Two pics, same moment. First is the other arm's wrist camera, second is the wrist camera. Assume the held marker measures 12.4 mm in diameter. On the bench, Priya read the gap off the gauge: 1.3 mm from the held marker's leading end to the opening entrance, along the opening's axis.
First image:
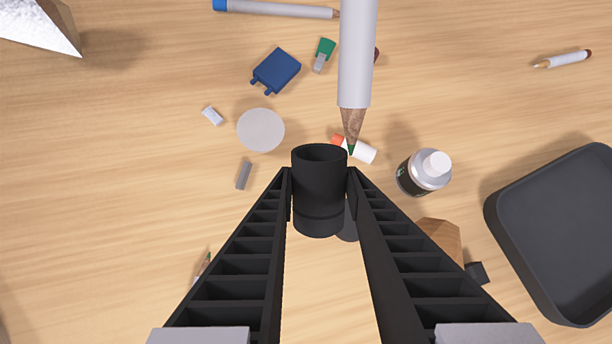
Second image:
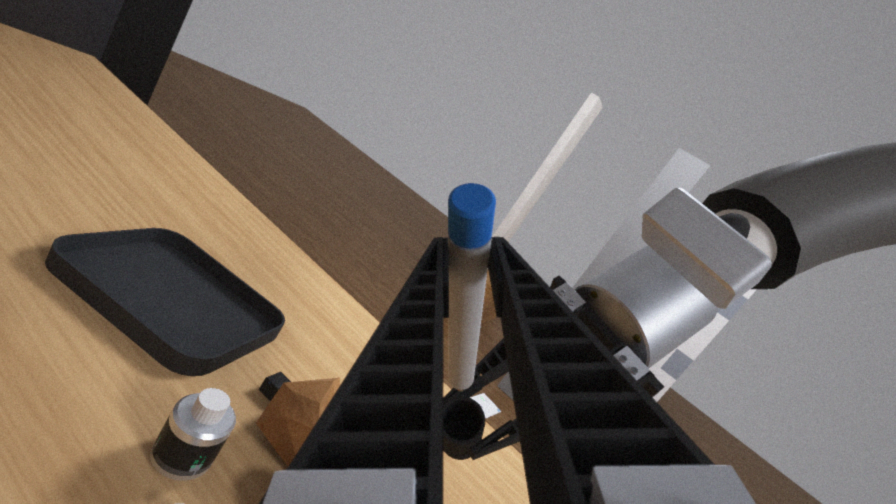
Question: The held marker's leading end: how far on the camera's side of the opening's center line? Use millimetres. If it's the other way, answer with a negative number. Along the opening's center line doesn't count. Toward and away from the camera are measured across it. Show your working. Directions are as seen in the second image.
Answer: The second image: leading end at [460, 391], opening at [461, 419]
The first image: leading end at [350, 155], opening at [319, 152]
Let g be the gap along the axis, d the offset away from the second image's camera, and s the offset to the right in the second image
s ≈ -1.9 mm
In the second image it looks 13.8 mm out along the axis: 0.27 g + 0.96 d + 0.01 s = 13.8
In the first image it looks -1.1 mm out along the axis: 0.94 g - 0.2 d - 0.28 s = -1.1
Solving: g = 1.3 mm, d = 14.0 mm
=> -14.0
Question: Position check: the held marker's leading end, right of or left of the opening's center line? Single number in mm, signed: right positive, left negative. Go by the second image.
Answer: -1.9
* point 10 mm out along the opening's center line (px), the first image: [319, 129]
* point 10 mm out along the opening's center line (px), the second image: [462, 413]
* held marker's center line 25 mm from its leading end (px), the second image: [461, 373]
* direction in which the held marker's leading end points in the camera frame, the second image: [0.00, 0.58, 0.81]
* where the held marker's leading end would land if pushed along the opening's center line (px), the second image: [460, 391]
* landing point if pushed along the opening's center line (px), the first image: [350, 157]
